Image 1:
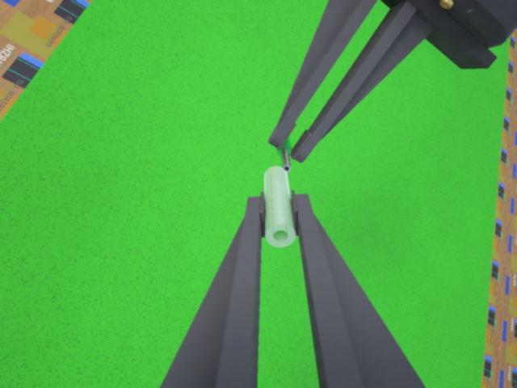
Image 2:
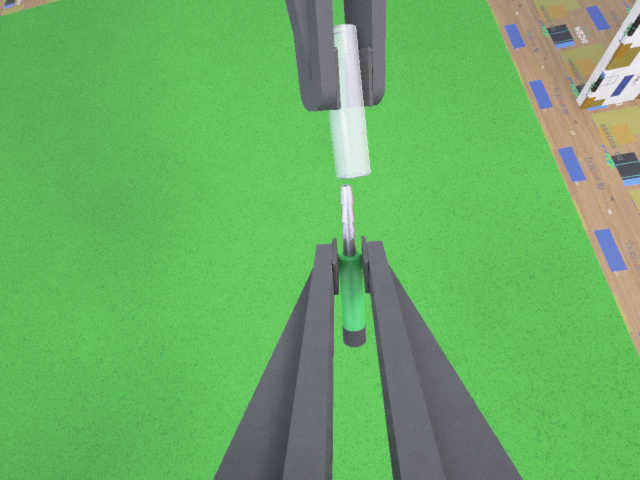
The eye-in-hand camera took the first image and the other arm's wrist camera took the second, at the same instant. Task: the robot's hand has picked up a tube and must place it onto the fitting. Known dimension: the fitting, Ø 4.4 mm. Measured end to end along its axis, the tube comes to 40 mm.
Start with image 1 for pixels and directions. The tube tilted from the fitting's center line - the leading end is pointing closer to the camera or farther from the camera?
Closer

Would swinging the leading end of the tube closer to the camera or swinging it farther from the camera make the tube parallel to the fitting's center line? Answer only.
Farther

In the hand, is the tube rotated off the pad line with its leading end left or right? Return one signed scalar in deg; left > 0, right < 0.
0.9

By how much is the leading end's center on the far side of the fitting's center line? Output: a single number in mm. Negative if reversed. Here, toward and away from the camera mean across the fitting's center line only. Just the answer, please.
2

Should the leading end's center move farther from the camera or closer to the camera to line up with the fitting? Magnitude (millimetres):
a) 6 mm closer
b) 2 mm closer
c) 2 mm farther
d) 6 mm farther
b
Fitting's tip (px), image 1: (286, 168)
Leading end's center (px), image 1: (275, 176)
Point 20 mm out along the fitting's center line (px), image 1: (289, 189)
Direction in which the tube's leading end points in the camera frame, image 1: [0.01, -0.54, 0.84]
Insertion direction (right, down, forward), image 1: [0.03, -0.47, 0.88]
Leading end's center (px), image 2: (353, 175)
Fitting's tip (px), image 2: (345, 185)
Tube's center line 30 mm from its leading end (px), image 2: (341, 69)
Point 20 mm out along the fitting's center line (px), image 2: (341, 113)
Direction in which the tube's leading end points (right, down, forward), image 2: [0.14, 0.95, 0.29]
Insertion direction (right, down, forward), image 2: [0.08, 0.93, 0.35]
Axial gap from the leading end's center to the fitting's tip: 2 mm
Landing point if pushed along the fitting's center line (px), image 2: (353, 181)
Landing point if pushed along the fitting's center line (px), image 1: (275, 174)

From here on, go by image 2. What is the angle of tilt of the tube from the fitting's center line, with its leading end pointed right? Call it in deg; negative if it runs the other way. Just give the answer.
3.6

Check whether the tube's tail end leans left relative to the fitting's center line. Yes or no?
Yes
